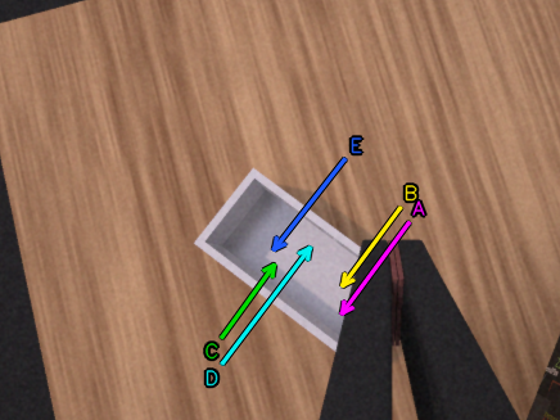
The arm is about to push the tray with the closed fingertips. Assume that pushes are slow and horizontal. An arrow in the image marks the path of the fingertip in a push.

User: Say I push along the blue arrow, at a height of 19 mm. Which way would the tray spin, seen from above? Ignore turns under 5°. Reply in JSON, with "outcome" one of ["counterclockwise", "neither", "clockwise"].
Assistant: {"outcome": "counterclockwise"}
